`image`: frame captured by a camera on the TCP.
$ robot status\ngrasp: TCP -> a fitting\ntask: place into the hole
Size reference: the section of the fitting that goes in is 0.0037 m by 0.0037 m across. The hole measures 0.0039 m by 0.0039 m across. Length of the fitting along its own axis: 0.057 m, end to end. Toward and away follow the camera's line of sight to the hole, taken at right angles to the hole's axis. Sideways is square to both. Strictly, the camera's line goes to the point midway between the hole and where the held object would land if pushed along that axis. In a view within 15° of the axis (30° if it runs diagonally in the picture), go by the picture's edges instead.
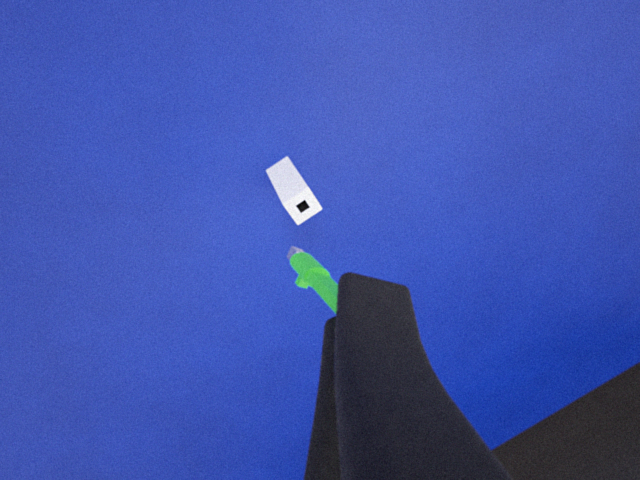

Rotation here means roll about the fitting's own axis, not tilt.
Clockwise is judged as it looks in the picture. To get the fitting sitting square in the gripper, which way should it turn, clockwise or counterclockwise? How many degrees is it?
counterclockwise, 19°
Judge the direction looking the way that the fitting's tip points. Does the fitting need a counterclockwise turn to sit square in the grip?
yes
